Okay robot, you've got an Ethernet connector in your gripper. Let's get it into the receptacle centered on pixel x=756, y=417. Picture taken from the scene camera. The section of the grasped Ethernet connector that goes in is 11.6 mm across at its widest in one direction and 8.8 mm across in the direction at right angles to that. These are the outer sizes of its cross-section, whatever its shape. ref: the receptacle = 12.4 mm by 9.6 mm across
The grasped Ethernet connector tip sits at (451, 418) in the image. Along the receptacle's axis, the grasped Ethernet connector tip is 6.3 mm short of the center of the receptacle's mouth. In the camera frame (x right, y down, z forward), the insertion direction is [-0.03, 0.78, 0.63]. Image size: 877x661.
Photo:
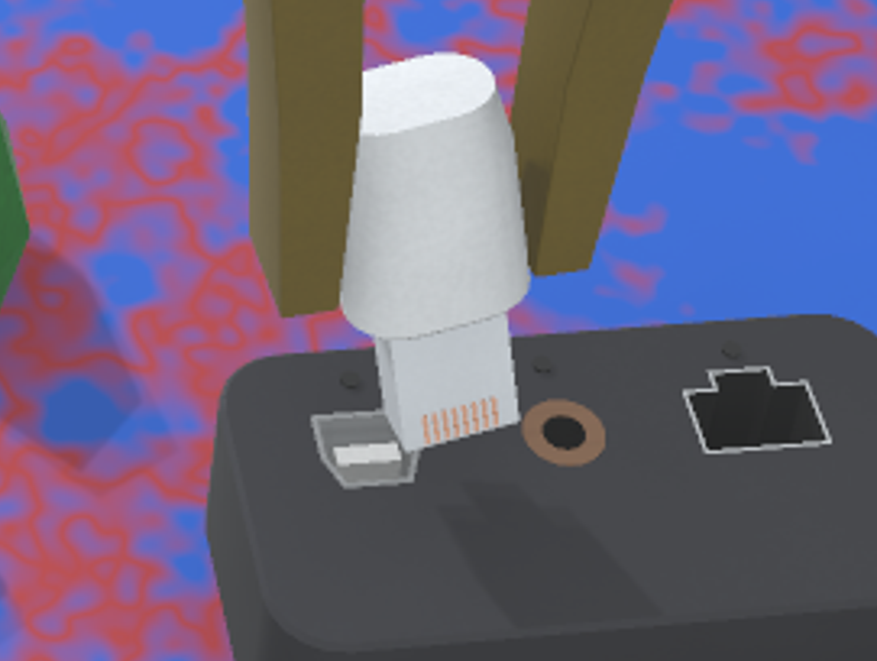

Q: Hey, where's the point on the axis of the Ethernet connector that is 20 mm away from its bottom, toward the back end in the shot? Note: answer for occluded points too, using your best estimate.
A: (429, 252)

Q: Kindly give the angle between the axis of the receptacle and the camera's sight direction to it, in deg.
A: 42

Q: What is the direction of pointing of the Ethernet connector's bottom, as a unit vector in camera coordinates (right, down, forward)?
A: [0.17, 0.88, 0.45]

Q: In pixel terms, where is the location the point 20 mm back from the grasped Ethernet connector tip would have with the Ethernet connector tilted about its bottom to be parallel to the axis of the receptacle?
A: (477, 279)

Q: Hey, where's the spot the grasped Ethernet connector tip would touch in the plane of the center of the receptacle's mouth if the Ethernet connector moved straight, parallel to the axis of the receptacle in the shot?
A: (444, 460)

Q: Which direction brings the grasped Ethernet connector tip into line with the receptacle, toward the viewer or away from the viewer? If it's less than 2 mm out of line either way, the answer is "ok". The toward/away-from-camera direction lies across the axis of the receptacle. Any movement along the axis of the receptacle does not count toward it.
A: Away

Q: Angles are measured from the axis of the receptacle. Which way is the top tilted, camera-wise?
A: Away from the camera.

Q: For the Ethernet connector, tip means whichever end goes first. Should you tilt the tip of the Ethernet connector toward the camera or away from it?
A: away

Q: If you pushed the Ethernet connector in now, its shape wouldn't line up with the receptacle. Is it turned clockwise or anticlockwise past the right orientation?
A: It's turned anticlockwise past it.

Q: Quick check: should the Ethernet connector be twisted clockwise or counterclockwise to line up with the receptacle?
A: clockwise

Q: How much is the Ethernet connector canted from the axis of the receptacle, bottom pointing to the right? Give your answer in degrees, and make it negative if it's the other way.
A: +14

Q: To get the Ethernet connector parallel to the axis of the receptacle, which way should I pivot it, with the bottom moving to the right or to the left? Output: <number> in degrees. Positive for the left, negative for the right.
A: +14
